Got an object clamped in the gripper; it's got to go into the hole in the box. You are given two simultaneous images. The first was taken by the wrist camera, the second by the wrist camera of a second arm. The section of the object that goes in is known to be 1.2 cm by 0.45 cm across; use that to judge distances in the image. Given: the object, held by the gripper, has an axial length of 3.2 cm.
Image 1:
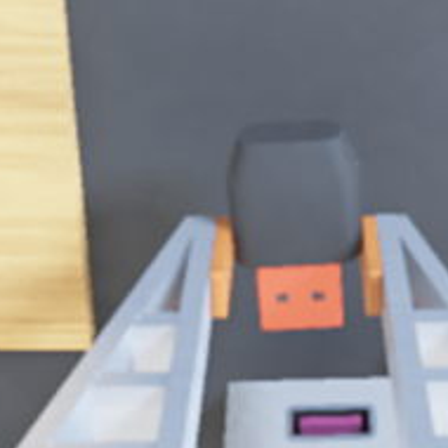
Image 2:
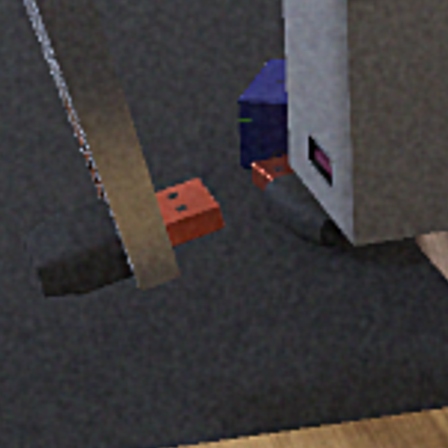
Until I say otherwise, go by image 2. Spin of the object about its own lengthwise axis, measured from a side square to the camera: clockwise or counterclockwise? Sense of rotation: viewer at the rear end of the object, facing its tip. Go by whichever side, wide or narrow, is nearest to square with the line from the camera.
clockwise
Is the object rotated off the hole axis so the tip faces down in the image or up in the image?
up
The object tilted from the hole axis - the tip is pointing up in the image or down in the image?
up
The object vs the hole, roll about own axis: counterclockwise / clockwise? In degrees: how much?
0°
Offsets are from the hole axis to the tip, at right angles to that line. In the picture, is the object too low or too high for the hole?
It's too low in the picture.
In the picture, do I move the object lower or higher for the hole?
Move it higher in the picture.
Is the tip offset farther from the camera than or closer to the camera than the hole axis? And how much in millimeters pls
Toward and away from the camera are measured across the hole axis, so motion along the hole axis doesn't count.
3 mm closer
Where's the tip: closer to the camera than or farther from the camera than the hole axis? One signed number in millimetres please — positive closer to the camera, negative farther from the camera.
3
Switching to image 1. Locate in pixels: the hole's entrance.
(331, 422)
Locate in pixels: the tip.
(302, 319)
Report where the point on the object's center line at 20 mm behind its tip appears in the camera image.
(294, 205)
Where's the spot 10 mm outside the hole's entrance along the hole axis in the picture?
(330, 381)
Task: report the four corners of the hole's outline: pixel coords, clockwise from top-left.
(291, 410), (369, 407), (371, 434), (291, 437)
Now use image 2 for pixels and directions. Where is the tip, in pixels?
(211, 202)
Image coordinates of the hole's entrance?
(320, 160)
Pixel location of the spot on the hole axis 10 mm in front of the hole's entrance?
(265, 168)
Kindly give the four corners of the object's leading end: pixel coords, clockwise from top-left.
(198, 177), (219, 204), (225, 228), (204, 200)
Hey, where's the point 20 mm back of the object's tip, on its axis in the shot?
(100, 242)
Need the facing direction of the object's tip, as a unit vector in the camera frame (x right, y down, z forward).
[0.94, -0.29, 0.20]
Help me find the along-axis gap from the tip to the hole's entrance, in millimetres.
21
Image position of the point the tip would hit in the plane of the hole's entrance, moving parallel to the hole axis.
(328, 184)
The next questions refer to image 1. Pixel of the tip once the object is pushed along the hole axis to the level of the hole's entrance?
(304, 408)
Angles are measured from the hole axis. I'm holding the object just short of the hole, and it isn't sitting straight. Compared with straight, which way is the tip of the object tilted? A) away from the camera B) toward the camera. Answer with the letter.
B
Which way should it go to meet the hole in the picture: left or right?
Right
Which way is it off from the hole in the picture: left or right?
Left
